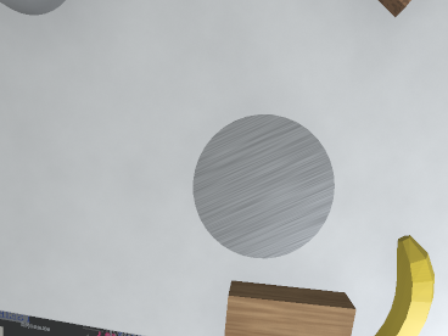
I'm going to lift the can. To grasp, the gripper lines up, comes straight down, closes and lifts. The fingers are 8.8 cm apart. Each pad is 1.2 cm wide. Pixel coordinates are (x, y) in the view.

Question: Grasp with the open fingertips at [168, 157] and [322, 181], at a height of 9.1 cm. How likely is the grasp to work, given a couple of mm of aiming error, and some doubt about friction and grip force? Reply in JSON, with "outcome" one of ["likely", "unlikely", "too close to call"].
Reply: {"outcome": "unlikely"}
